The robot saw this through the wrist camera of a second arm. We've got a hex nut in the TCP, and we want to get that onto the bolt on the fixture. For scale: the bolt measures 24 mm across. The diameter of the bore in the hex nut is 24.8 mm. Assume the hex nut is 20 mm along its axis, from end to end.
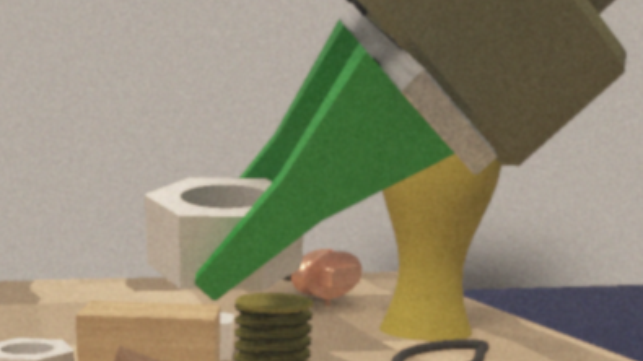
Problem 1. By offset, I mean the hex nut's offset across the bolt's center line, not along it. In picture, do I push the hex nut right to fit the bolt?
Yes
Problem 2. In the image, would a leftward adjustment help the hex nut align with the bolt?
No
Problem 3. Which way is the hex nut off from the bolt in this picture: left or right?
left
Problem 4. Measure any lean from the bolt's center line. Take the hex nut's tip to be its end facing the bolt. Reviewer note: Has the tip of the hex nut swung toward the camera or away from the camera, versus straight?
The tip has swung 10.7° away from the camera.
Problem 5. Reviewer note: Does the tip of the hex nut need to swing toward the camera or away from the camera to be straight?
The tip needs to swing 10.7° toward the camera.
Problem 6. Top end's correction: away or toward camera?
away
